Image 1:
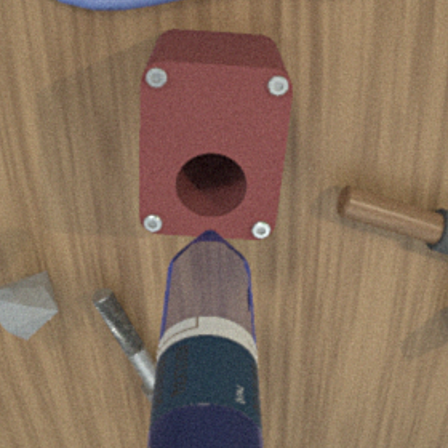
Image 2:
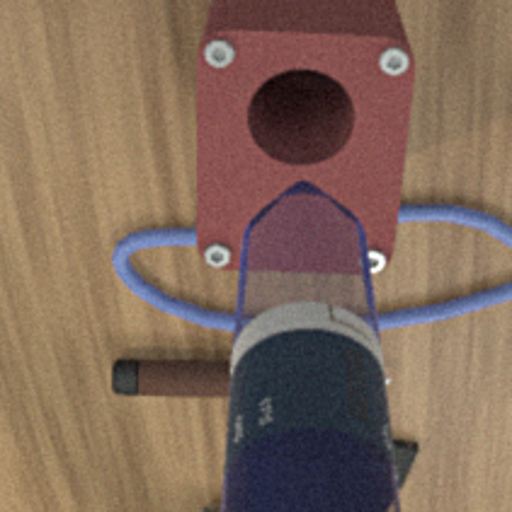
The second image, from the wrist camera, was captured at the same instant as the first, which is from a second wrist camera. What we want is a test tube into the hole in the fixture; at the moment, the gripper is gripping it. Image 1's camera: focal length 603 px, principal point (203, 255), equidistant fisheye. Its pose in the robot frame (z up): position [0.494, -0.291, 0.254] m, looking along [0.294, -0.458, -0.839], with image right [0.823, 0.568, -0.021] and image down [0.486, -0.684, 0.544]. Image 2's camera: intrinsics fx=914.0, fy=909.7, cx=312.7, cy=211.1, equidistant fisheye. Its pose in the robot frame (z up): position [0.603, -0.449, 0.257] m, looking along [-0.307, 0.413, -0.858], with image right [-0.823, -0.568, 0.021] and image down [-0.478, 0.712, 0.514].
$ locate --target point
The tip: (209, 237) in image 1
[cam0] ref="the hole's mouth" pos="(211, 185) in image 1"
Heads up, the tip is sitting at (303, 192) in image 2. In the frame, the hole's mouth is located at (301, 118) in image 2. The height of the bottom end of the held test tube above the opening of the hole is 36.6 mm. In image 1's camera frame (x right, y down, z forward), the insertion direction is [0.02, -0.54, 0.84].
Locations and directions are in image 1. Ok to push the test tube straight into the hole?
Yes. It's lined up and straight, so guide it straight in.
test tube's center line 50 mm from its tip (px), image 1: (207, 343)
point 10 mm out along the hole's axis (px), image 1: (211, 198)
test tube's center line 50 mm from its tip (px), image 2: (306, 345)
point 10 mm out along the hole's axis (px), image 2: (301, 136)
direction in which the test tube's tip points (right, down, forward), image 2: [-0.02, -0.51, 0.86]
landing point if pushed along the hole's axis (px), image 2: (301, 118)
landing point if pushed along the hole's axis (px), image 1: (211, 185)
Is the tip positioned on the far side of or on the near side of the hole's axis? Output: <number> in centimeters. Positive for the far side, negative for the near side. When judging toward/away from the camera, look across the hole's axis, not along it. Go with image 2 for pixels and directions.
0.00
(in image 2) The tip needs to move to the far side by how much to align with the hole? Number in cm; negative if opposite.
0.00
